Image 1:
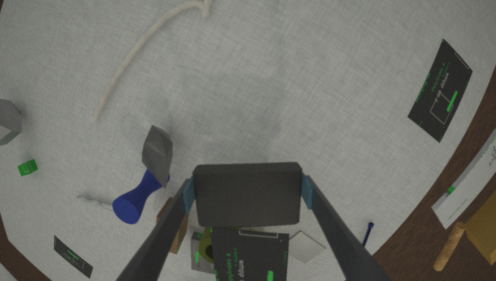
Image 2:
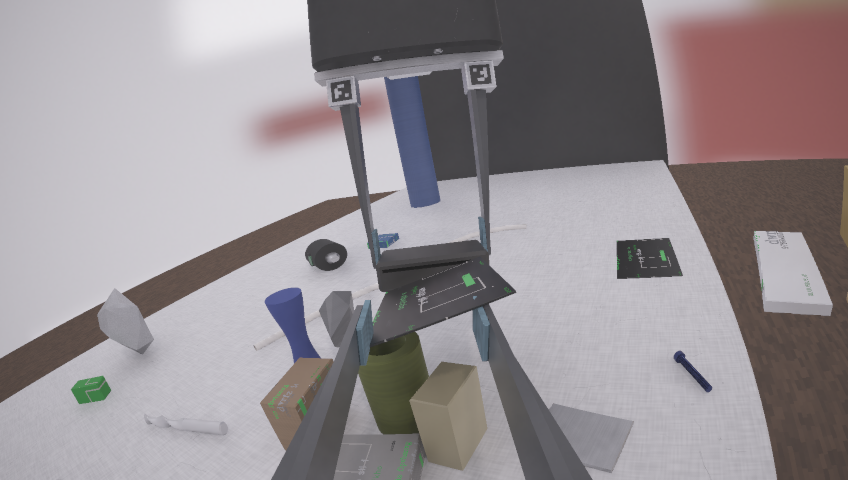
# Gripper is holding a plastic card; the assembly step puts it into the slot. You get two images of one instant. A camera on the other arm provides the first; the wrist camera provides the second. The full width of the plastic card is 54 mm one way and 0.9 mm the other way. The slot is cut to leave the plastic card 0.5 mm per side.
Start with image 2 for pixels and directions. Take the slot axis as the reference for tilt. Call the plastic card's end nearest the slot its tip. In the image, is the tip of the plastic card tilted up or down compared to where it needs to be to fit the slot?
down
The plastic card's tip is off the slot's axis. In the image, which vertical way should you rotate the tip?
Up
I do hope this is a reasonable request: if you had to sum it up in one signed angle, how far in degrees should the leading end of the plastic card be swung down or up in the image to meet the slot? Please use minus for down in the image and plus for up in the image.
+5°
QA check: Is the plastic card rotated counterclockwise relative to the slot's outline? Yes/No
Yes
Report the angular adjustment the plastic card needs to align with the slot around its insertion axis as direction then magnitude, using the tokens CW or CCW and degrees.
CW 14
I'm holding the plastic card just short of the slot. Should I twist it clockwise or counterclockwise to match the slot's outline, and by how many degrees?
Clockwise, 14 degrees.
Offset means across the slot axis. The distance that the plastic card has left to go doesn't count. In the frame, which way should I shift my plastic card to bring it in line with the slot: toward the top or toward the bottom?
top
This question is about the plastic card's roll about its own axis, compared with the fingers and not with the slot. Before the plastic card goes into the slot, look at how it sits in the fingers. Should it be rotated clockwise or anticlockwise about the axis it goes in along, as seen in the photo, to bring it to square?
It should be rotated clockwise.
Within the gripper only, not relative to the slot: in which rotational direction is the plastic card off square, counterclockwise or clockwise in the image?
Counterclockwise
